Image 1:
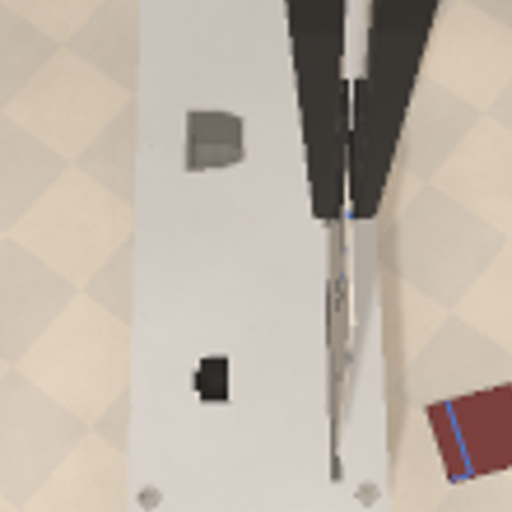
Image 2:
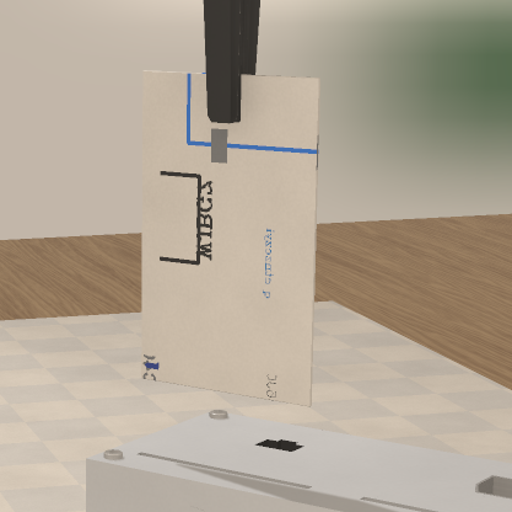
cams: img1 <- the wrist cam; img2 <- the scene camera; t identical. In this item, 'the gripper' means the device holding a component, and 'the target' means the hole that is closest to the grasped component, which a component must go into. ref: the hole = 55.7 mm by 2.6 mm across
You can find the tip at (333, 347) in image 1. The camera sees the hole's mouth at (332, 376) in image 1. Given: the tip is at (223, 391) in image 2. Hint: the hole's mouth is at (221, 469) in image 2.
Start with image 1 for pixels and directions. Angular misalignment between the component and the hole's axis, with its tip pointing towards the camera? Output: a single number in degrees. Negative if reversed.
0
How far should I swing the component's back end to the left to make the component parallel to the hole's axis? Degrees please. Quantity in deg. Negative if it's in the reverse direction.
0
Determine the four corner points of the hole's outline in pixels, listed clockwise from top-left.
(324, 278), (334, 278), (341, 481), (331, 481)
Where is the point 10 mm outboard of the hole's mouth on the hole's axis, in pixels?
(333, 364)
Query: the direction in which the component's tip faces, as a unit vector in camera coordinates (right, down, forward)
[0.03, 0.32, 0.95]
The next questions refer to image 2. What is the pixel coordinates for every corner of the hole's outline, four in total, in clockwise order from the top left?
(136, 454), (141, 452), (313, 486), (308, 488)
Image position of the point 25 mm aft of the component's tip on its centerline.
(225, 302)
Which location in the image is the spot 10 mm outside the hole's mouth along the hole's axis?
(222, 435)
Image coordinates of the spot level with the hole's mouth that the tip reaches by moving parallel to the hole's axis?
(222, 469)
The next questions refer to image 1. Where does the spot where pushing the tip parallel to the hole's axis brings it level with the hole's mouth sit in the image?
(331, 377)
